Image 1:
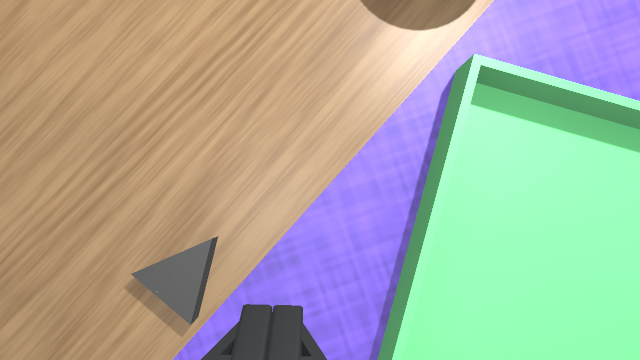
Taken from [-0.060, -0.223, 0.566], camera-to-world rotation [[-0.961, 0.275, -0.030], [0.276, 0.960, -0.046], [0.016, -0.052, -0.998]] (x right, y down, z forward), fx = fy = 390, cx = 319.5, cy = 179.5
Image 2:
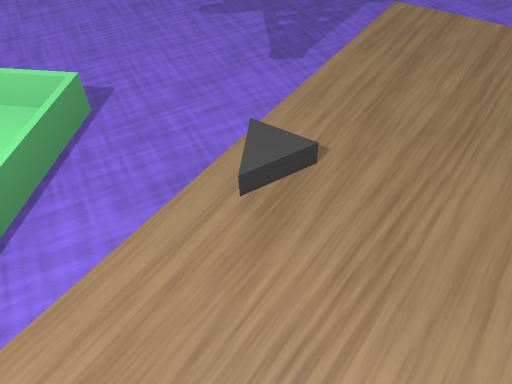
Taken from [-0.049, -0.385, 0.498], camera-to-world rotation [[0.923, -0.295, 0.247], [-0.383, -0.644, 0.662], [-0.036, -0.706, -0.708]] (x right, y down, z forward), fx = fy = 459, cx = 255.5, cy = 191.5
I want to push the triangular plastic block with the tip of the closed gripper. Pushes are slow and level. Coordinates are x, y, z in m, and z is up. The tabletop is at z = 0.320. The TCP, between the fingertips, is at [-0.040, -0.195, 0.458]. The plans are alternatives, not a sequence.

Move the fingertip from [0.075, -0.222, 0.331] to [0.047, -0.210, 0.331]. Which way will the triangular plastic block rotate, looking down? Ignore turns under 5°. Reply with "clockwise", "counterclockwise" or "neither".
neither

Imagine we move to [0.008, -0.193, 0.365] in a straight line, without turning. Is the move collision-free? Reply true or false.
true
